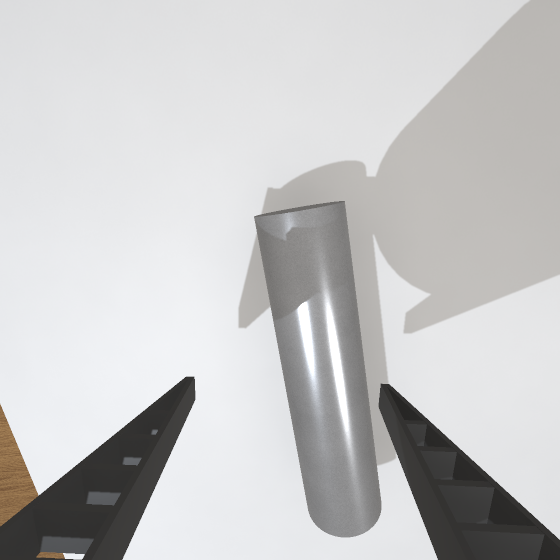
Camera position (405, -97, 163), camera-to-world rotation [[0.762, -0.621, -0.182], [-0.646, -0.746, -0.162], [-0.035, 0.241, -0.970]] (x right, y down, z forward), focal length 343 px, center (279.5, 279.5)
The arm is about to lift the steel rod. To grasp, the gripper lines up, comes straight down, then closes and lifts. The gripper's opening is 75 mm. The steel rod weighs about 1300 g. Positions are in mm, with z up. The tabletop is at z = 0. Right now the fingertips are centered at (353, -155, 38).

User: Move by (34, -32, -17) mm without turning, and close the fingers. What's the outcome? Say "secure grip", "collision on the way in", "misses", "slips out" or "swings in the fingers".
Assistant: collision on the way in
